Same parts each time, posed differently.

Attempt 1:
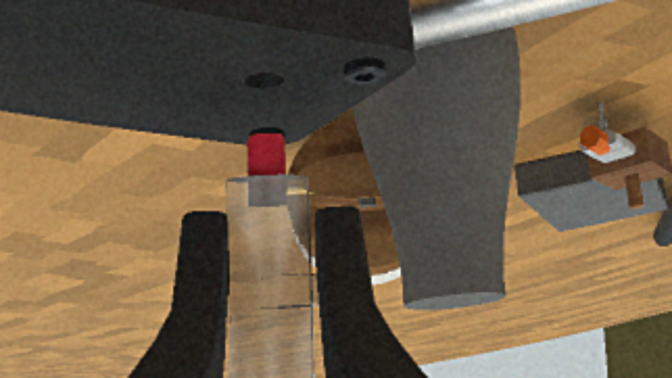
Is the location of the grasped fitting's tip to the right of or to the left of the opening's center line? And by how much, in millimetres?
0.0 mm
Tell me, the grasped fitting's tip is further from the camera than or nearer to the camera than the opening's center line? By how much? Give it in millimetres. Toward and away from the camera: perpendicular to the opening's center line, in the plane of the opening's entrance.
2.4 mm further

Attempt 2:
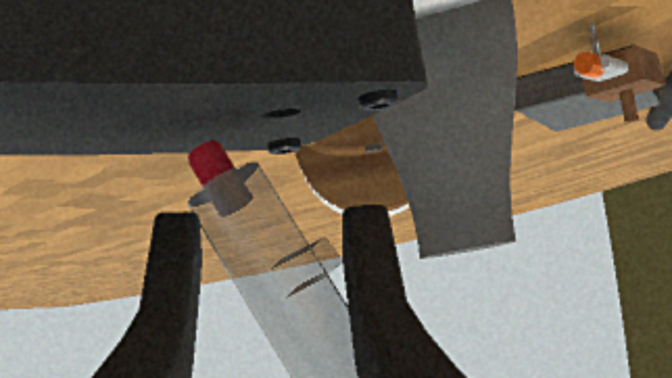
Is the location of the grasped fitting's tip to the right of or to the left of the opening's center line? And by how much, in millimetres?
9.5 mm left

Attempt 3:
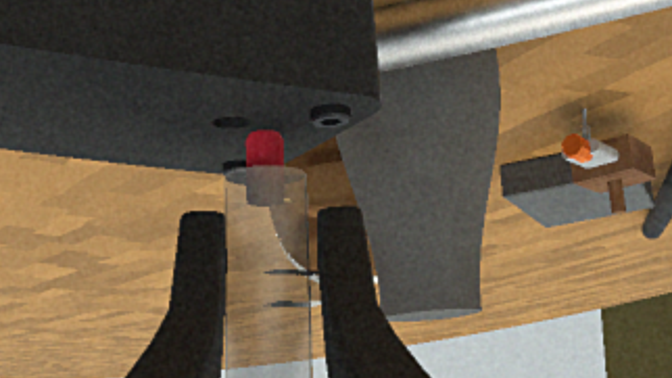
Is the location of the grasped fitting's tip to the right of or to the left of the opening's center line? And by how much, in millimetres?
3.7 mm right
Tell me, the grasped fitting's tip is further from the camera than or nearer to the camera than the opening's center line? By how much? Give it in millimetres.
1.0 mm further

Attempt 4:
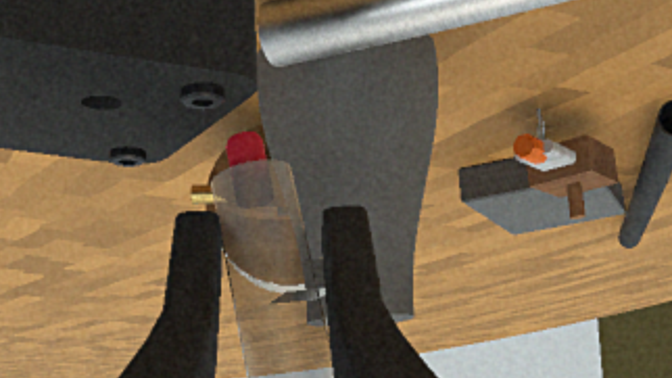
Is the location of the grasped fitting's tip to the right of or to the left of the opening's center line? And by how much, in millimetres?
15.6 mm right
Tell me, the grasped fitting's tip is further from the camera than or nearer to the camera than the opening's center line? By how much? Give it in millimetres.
8.8 mm further

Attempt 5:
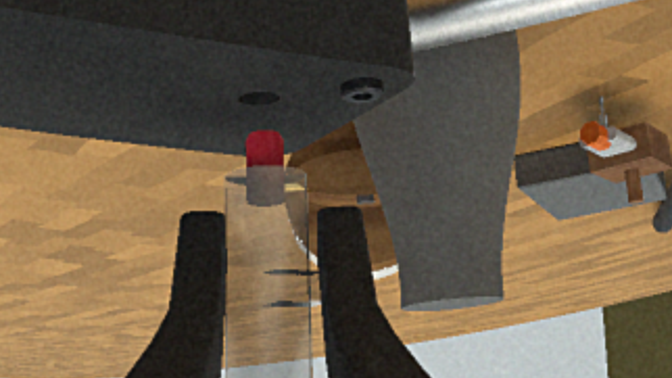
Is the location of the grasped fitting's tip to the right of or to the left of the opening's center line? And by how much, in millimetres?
0.4 mm right
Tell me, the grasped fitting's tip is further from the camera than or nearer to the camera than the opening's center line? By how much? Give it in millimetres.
5.4 mm further

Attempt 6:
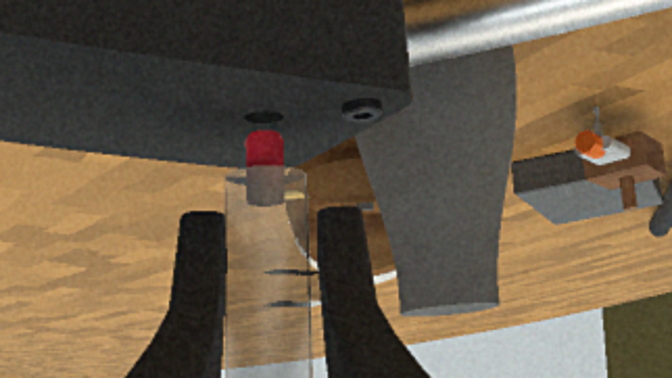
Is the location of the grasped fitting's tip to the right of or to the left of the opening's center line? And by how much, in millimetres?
0.0 mm
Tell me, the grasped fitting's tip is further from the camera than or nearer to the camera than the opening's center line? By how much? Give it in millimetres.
0.0 mm

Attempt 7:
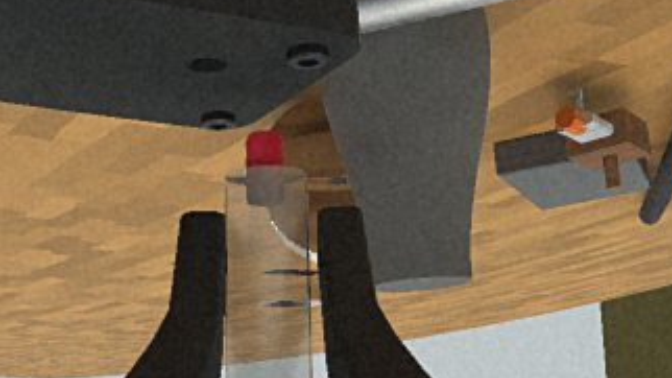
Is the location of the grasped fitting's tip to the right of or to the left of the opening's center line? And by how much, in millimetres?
6.2 mm right
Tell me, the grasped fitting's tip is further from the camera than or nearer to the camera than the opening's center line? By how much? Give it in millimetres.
6.0 mm further

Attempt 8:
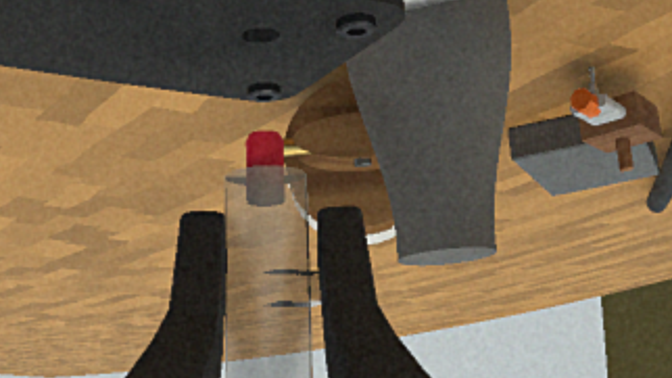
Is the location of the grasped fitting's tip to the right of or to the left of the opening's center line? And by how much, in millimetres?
0.1 mm right
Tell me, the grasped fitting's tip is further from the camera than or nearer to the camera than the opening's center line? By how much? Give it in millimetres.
1.2 mm further
